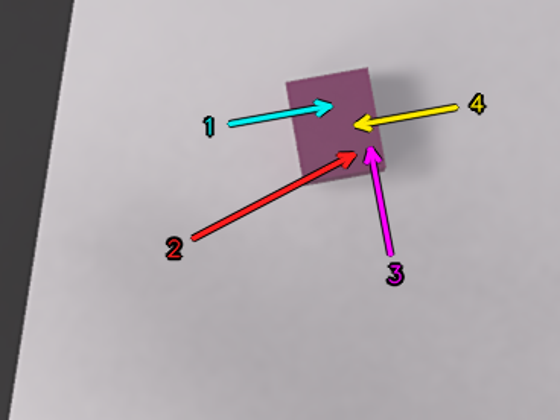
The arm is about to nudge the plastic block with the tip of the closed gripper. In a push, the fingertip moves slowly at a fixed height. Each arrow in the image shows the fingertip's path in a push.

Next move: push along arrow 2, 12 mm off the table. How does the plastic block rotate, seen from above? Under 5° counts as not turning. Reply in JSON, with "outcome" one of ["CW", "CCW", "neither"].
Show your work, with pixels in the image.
The push goes from [193, 238] to [352, 155].
In the image, it goes mostly right.
The center of mass is at [335, 127].
The push's line passes below the center of mass.
Pushing right, below the center of mass, turns it counterclockwise.
Answer: {"outcome": "CCW"}
